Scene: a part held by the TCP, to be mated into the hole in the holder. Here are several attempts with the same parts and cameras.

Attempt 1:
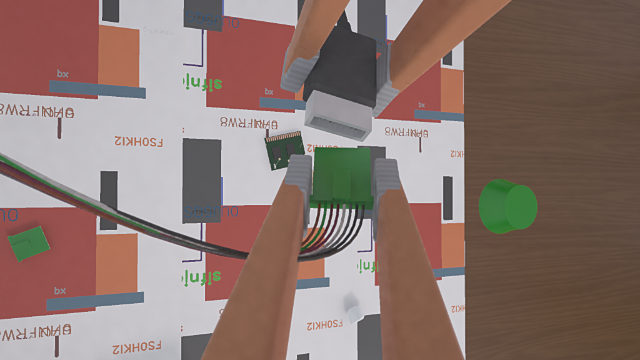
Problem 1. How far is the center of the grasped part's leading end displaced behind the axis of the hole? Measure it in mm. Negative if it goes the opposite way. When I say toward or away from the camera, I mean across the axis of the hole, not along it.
6
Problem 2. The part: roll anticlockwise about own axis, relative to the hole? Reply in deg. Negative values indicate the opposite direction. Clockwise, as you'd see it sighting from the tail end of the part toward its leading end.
22
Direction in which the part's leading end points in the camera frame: [0.04, -0.82, 0.57]

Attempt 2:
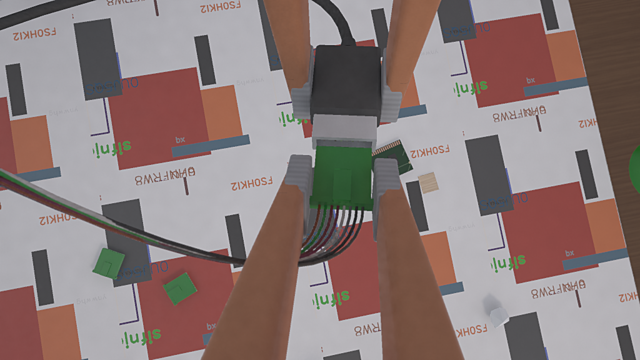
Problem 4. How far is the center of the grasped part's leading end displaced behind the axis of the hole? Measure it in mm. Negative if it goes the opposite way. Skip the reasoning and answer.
0
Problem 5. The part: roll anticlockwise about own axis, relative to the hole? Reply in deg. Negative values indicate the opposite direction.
0
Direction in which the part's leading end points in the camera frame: [0.06, -0.85, 0.52]

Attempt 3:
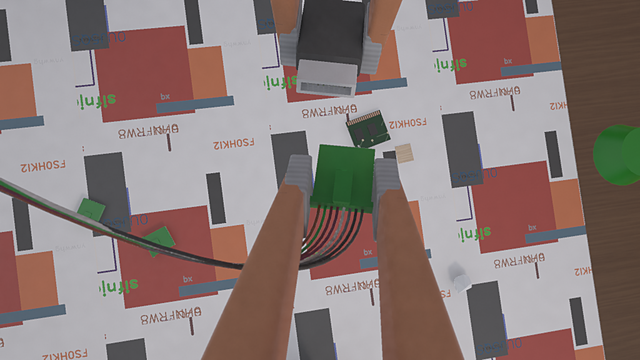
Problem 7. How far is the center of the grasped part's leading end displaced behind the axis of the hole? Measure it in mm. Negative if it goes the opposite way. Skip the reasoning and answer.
-3
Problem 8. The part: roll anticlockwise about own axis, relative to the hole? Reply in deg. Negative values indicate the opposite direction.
4
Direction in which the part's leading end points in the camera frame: [0.12, -0.88, 0.45]
